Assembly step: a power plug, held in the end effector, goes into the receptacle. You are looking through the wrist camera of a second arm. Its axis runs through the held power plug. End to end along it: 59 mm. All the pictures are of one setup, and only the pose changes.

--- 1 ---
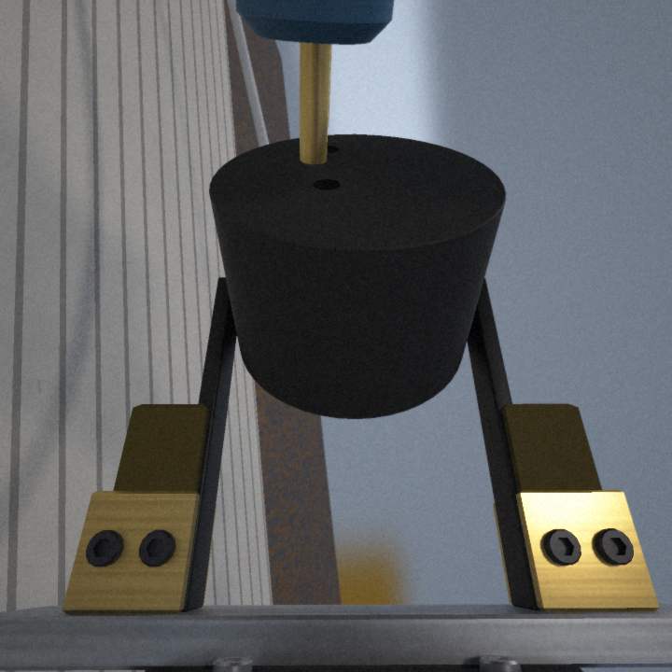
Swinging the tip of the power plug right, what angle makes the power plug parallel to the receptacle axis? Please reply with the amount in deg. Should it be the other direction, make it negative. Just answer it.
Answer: 3
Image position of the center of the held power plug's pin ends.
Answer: (315, 144)
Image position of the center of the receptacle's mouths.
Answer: (327, 165)

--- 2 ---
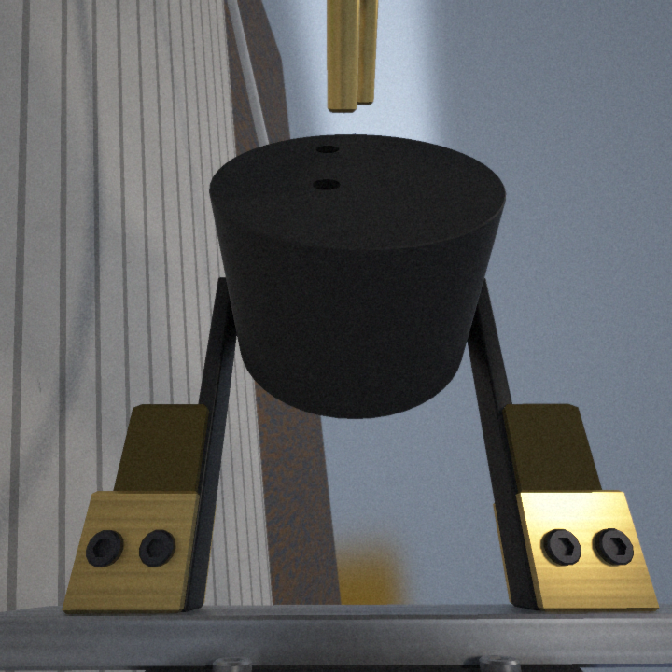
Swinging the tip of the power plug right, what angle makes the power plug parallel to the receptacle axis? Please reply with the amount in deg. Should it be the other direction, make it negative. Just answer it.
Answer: 0
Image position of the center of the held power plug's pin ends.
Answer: (353, 107)
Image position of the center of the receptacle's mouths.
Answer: (327, 165)
